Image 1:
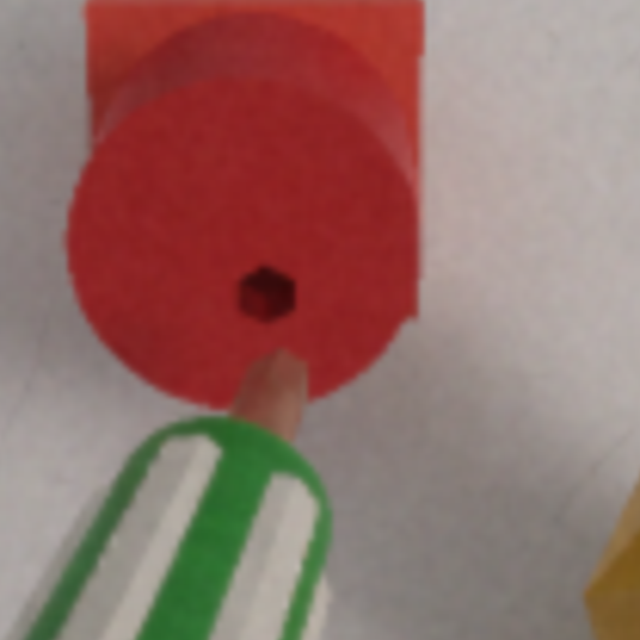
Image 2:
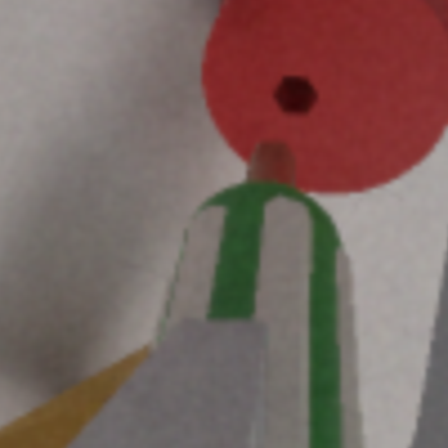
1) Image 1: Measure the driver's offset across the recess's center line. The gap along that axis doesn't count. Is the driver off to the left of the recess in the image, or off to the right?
It's off to the right.
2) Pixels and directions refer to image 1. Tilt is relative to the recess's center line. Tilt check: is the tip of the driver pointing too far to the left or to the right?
right
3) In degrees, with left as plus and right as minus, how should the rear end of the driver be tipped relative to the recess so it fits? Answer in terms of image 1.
-7°
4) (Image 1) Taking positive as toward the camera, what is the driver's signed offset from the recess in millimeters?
-2 mm
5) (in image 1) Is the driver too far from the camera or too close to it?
Too far from the camera, by 2 mm.
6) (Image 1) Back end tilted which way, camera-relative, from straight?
Toward the camera.
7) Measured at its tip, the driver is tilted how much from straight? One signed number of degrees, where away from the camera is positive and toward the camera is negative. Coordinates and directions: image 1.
+4°
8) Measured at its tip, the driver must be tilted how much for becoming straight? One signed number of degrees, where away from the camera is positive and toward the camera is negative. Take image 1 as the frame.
-4°
